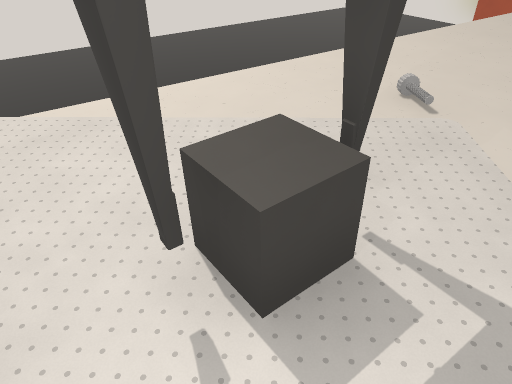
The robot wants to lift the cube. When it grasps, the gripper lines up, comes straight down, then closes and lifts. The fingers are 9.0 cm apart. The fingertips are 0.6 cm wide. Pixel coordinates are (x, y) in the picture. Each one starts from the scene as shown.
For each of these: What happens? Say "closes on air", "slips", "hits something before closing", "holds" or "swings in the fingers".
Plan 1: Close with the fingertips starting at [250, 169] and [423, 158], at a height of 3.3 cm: hits something before closing
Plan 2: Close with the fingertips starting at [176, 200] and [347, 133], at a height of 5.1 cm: holds
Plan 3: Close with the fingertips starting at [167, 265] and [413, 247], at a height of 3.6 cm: slips
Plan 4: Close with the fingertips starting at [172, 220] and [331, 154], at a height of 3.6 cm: holds
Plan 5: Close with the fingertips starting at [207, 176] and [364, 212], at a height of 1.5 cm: slips
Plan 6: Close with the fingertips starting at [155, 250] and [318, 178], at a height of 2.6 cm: holds
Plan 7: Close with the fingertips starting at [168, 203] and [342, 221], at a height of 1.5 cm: hits something before closing
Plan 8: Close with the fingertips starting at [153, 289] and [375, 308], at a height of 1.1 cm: slips
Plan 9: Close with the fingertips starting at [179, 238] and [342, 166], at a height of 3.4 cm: holds
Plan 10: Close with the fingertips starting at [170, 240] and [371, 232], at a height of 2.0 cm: holds
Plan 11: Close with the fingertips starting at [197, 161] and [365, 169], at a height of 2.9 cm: slips
